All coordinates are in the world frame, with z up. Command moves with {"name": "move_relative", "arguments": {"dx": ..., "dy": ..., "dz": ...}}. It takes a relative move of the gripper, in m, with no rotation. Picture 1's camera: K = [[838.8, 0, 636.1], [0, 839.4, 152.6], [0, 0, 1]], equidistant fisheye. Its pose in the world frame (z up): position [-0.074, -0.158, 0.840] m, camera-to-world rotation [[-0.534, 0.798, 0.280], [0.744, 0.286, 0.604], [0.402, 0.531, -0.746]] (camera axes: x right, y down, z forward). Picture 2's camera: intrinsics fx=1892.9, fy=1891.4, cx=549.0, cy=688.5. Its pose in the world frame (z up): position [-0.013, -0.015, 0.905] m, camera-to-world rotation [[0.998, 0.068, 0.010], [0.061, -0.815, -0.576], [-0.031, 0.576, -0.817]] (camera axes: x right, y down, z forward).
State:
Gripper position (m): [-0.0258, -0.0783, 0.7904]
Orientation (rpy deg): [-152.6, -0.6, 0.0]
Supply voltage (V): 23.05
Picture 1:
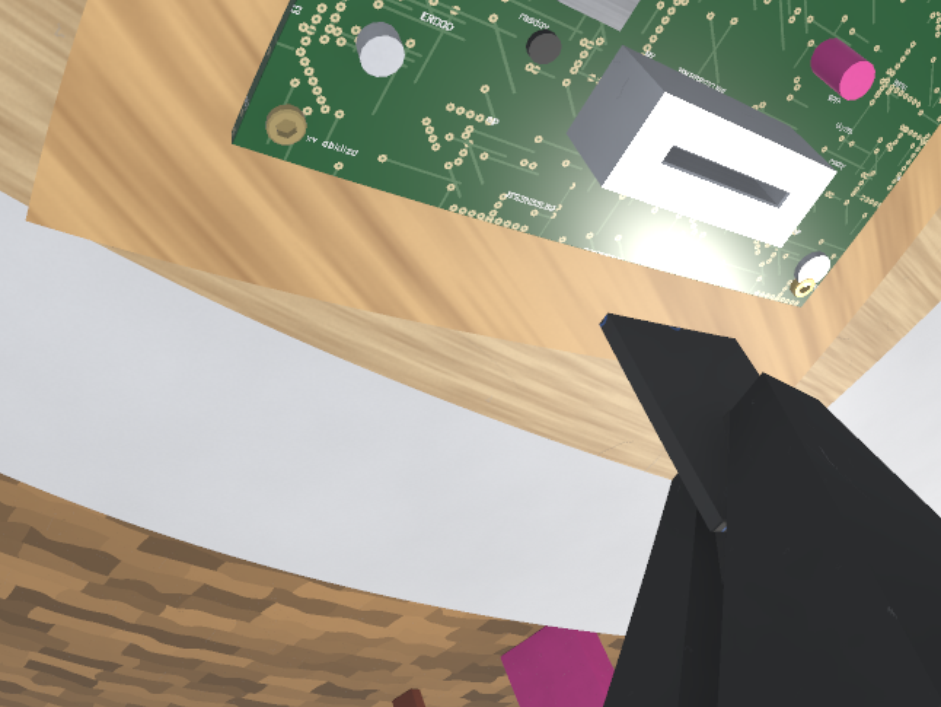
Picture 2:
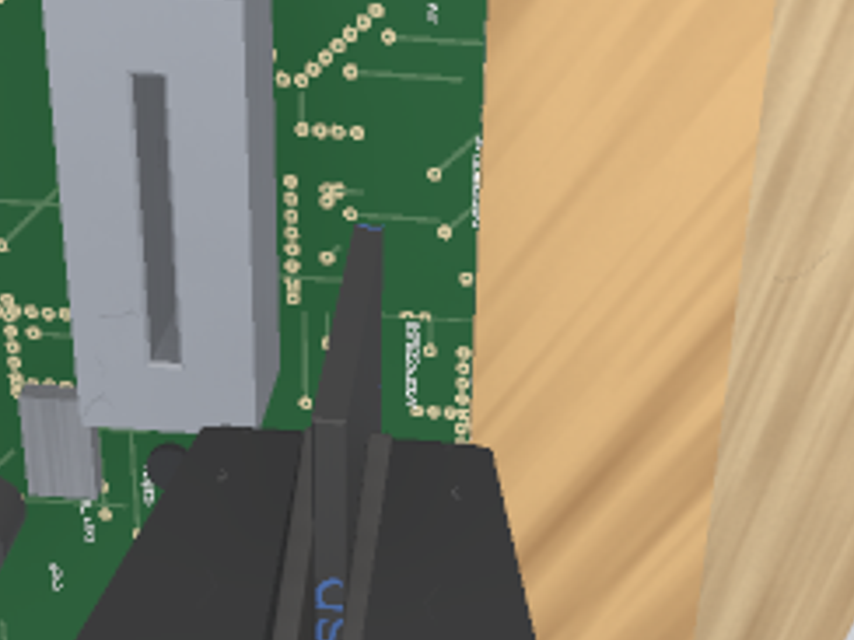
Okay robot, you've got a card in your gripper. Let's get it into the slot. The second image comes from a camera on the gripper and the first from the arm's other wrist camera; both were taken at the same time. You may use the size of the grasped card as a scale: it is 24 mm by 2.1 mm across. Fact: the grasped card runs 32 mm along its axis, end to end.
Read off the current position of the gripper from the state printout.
[-0.0258, -0.0783, 0.7904]
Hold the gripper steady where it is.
{"name": "move_relative", "arguments": {"dx": 0.0000, "dy": 0.0000, "dz": 0.0000}}
